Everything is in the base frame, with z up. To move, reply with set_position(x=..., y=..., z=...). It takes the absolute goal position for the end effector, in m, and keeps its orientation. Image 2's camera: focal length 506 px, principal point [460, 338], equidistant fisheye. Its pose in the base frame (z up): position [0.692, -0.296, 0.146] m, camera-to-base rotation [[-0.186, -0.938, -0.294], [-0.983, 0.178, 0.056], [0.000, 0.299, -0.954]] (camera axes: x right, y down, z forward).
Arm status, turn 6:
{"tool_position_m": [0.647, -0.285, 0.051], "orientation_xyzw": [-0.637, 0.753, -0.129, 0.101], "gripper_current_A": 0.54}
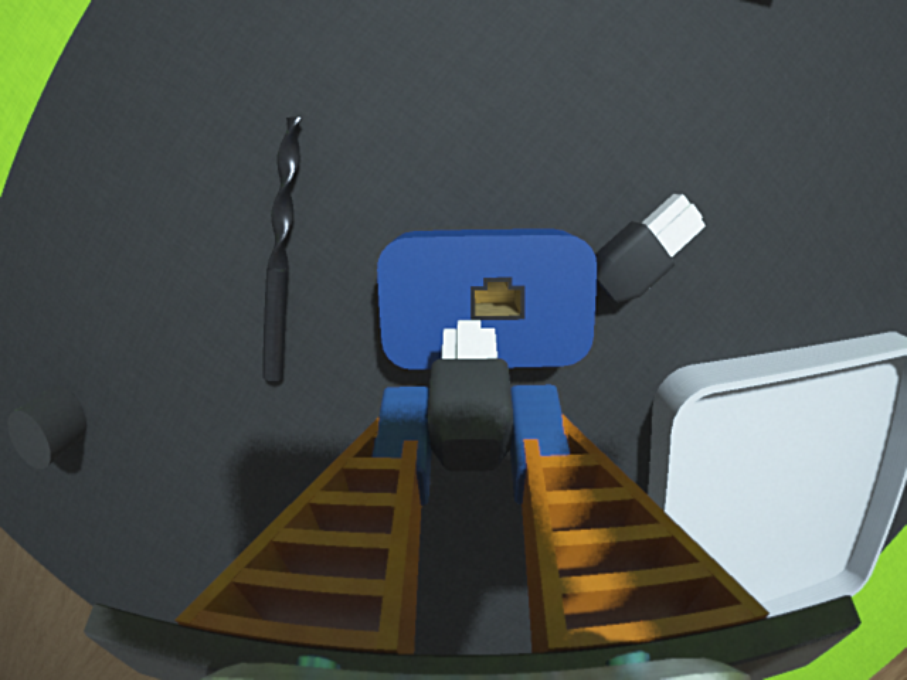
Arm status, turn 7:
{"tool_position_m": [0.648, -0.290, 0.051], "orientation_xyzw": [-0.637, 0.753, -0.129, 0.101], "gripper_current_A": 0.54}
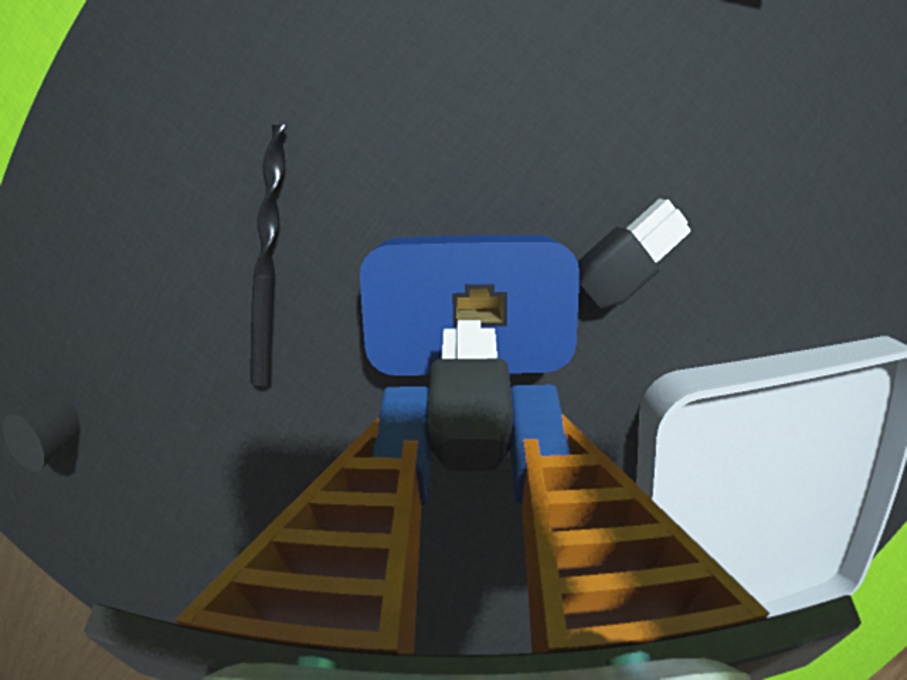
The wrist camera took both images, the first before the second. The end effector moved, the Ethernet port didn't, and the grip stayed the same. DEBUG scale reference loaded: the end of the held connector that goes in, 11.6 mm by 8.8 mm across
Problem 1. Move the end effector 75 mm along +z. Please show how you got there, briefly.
Now at [0.648, -0.290, 0.051]
Move by [0.000, 0.000, 0.075]
x: 0.648 + 0.000 = 0.648
y: -0.290 + 0.000 = -0.290
z: 0.051 + 0.075 = 0.126
=> set_position(x=0.648, y=-0.290, z=0.126)

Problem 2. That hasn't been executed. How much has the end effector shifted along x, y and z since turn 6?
[0.001, -0.005, 0.000]

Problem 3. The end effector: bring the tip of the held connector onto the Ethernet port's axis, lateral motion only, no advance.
set_position(x=0.651, y=-0.294, z=0.051)
